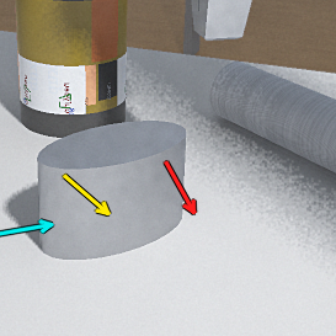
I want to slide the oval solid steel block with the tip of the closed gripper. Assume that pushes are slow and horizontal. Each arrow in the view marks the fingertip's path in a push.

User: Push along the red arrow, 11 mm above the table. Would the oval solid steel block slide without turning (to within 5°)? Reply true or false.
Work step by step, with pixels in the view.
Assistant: The push goes from (166, 162) to (193, 212).
In the view, it goes mostly down.
The center of mass is at (114, 187). Projected to the push's height, it's at (114, 207).
The push's line passes right of the center of mass.
Pushing down, right of the center of mass, turns it clockwise.
Answer: false
